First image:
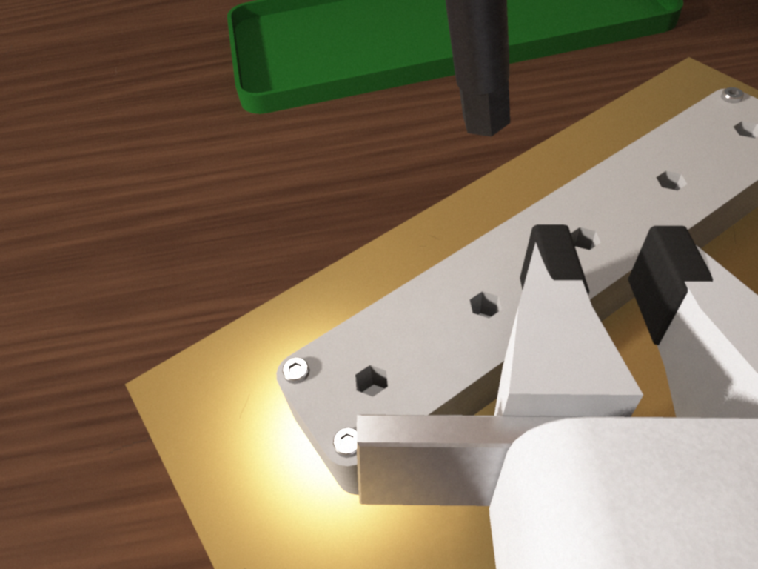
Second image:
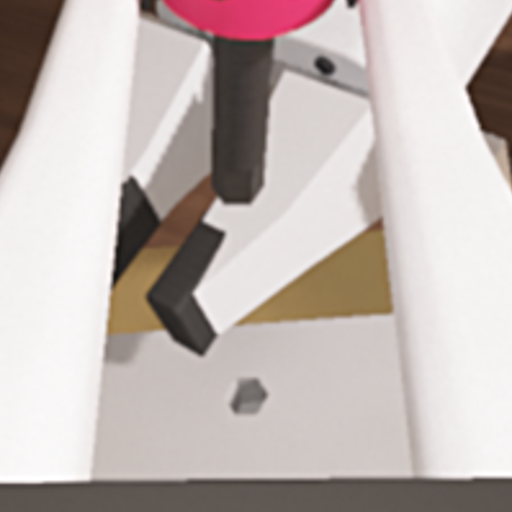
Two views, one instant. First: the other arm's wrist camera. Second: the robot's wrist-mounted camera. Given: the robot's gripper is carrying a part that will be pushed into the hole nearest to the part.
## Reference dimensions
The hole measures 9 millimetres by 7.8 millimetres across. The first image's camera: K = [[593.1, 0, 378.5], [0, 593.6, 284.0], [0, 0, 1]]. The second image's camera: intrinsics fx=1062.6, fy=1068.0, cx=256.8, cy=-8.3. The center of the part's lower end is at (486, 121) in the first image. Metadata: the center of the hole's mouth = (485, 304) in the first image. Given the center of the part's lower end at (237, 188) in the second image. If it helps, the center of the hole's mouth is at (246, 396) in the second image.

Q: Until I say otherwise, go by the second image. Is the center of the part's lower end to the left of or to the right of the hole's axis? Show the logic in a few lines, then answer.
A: Lower end at (237, 188), hole at (246, 396)
Gap along the axis ≈ 63.9 mm
Pushed straight in, it lands at (279, 383)
Its miss has a component of 35.2 px to the right
Scale that way ≈ 4.97 px/mm
Offset = 35.2 / 4.97 = 7.1 mm
Final answer: Right
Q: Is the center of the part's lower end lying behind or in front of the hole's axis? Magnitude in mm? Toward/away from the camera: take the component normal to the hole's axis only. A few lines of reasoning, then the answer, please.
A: The second image: lower end at (237, 188), hole at (246, 396)
The first image: lower end at (486, 121), hole at (485, 304)
Let g be the gap along the axis, d the offset away from the second image's camera, and s the offset to the right in the second image
s ≈ 7.1 mm
In the second image it looks 30.6 mm out along the axis: 0.47 g + 0.88 d - 0.03 s = 30.6
In the first image it looks 32.3 mm out along the axis: 0.59 g - 0.43 d - 0.69 s = 32.3
Solving: g = 63.8 mm, d = 1.0 mm
Final answer: Behind, 1.0 mm
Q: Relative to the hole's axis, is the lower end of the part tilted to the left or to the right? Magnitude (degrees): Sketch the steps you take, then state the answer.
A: Lower end at (237, 188)
30 mm back along its center line: (243, 58)
If it were straight, that would be at (209, 59)
The difference has a component of 33.4 px to the right
At about 6.96 px/mm, that's 33.4 / 6.96 = 4.8 mm
Its top leans asin(4.8 / 30) = 9° that way, so its lower end points to the left
Final answer: Left, 9°
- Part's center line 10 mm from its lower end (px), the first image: (482, 76)
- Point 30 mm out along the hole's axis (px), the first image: (493, 227)
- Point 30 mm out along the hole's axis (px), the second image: (225, 316)
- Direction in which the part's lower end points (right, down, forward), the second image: [-0.04, 0.74, 0.67]
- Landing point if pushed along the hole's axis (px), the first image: (472, 323)
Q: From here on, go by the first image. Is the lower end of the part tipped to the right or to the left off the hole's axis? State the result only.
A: Right
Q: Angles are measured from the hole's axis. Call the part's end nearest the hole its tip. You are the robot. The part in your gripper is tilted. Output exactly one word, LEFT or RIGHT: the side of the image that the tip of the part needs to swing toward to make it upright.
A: LEFT
